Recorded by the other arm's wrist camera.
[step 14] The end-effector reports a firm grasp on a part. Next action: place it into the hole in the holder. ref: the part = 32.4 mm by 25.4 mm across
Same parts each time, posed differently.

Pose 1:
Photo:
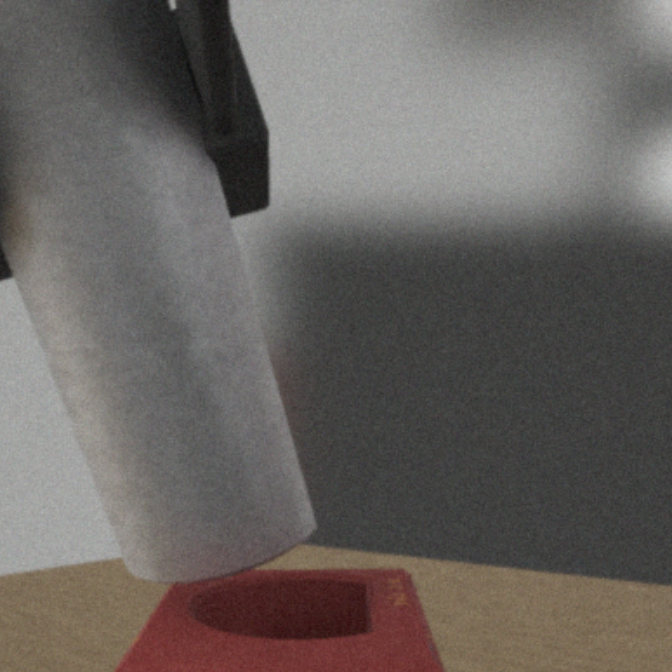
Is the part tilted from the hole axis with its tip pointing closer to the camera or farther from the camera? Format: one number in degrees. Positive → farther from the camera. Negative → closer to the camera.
12
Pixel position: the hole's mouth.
[304, 601]
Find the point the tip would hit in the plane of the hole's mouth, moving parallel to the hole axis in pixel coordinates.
[231, 603]

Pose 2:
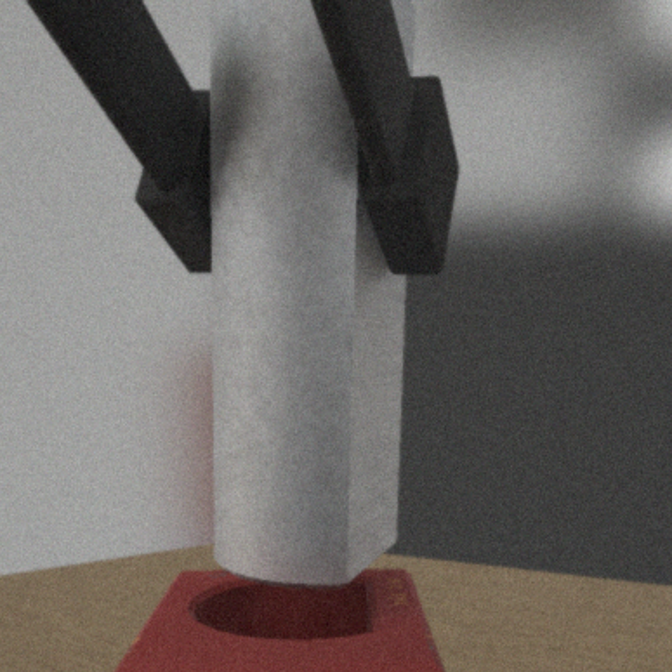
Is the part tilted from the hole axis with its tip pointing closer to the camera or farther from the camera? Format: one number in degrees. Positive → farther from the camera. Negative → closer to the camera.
1
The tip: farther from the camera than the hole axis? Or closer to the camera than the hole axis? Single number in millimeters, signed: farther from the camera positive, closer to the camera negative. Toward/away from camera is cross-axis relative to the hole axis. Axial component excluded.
1.4
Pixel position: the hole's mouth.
[304, 601]
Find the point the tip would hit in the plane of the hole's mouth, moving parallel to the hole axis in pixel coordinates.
[318, 599]

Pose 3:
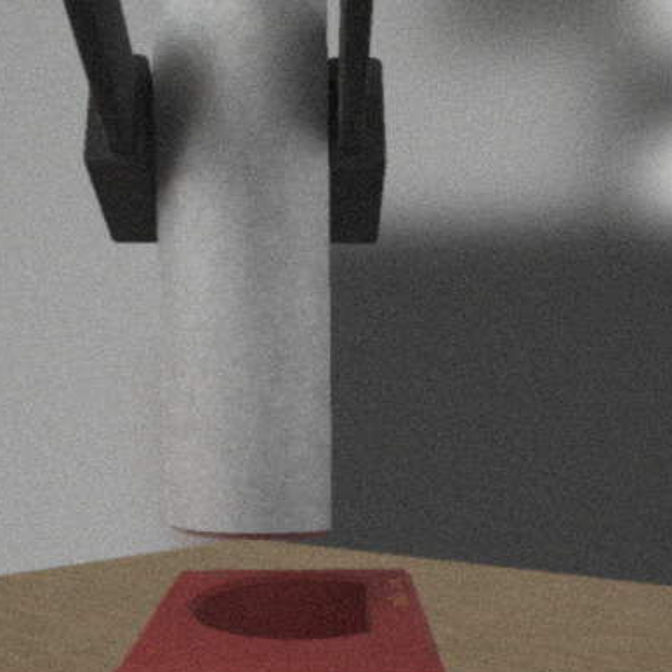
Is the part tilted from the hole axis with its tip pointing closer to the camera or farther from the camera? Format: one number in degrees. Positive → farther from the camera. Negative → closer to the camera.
-4
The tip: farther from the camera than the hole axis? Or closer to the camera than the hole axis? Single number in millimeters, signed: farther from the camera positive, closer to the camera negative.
3.2
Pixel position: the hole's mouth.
[304, 601]
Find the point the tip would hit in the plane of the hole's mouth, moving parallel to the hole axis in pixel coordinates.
[272, 596]

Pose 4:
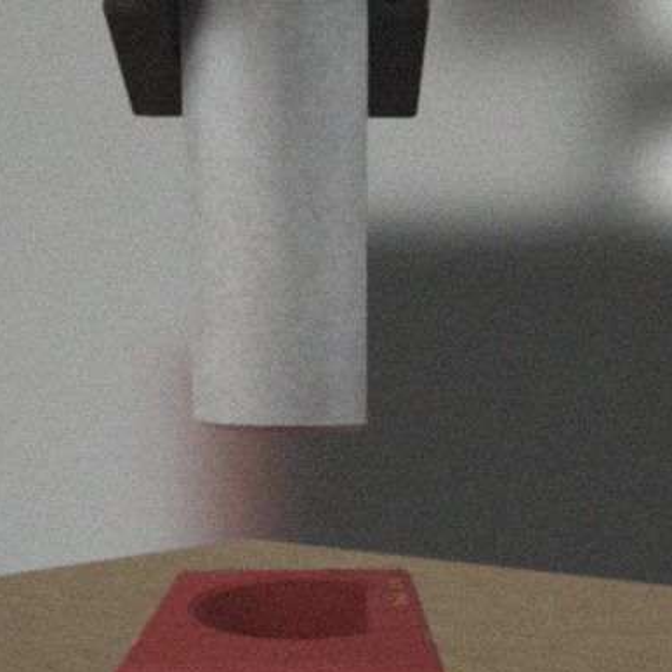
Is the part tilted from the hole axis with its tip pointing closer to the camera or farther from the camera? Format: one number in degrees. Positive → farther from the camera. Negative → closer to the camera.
0
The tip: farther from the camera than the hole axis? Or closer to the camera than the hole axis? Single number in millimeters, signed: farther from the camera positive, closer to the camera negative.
0.0
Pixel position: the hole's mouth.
[304, 601]
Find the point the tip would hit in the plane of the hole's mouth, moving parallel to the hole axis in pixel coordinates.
[304, 601]

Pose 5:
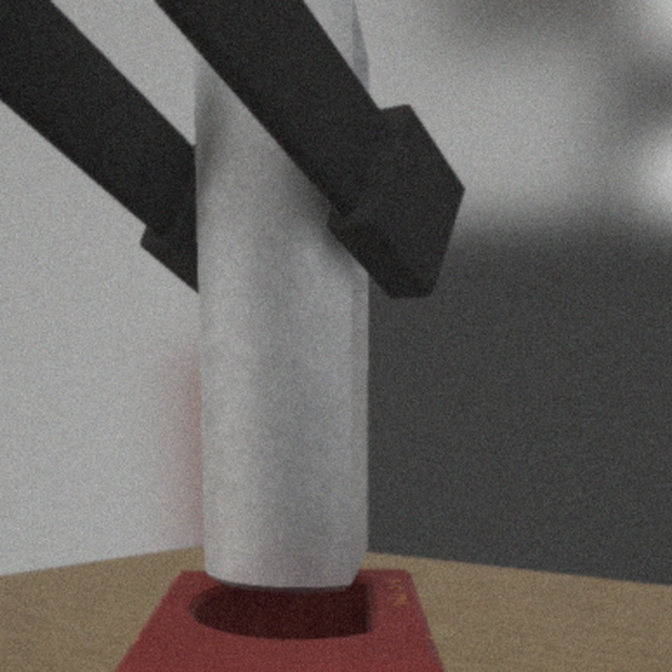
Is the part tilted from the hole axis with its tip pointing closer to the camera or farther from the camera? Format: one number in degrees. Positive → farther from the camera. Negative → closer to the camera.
-3
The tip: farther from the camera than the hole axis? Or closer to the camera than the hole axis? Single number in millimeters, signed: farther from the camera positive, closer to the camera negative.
6.8
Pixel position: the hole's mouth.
[304, 601]
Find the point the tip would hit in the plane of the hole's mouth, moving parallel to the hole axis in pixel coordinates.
[304, 590]

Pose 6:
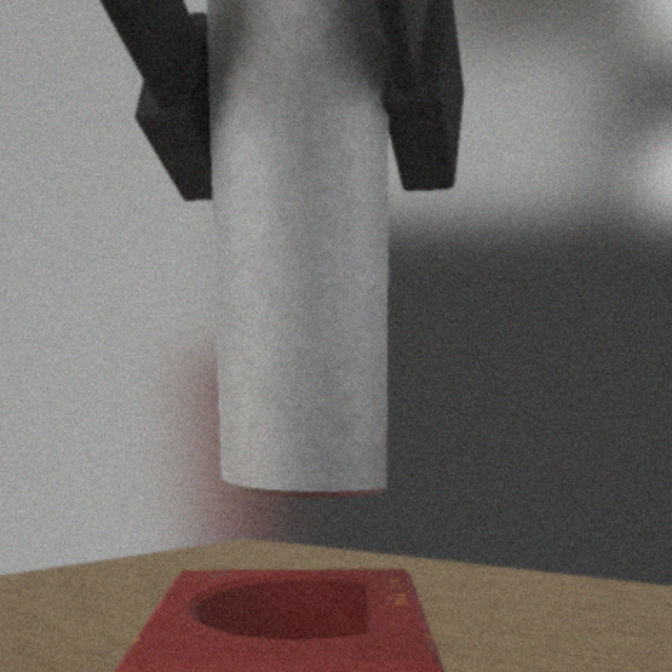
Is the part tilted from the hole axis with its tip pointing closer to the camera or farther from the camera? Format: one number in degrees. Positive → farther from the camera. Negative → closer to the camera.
0
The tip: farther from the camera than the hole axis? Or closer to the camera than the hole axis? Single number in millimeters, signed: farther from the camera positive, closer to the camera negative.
5.4
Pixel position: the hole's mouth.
[304, 601]
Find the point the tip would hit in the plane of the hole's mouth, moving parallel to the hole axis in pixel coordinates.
[324, 592]

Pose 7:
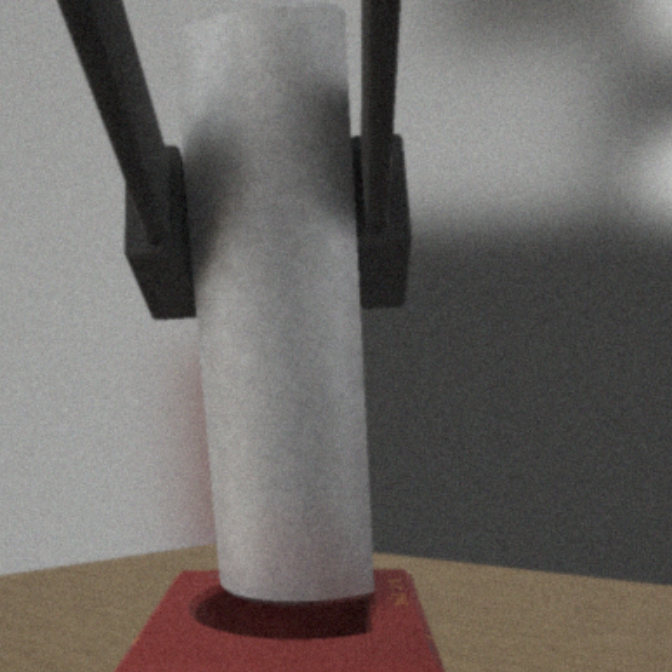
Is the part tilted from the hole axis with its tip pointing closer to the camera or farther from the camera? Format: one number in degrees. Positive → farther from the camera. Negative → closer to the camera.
1
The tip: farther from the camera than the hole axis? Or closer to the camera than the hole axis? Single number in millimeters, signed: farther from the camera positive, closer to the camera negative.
10.7
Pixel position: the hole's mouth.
[304, 601]
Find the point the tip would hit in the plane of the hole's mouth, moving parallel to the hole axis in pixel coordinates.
[316, 583]

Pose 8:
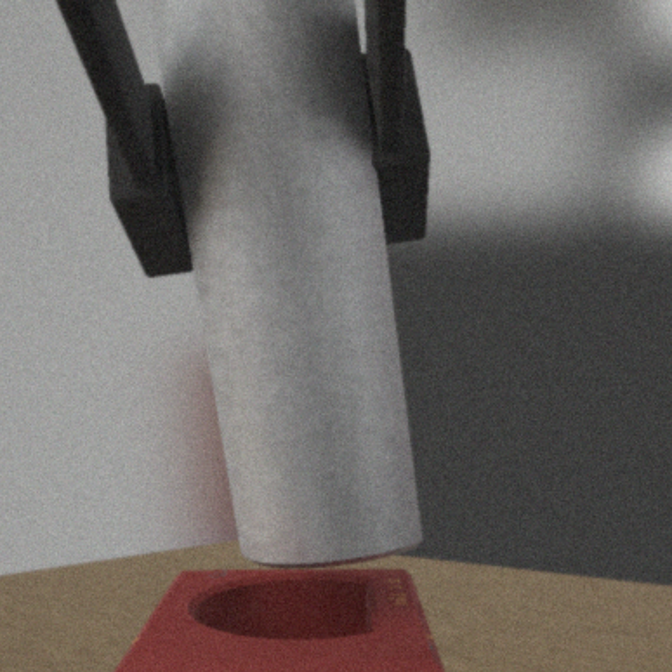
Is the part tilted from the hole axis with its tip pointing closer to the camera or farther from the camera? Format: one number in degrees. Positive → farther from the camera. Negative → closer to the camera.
0
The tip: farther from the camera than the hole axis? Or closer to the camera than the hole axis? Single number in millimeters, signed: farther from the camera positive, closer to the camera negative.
1.9
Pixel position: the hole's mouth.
[304, 601]
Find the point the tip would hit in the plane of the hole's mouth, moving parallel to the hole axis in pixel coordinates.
[343, 598]
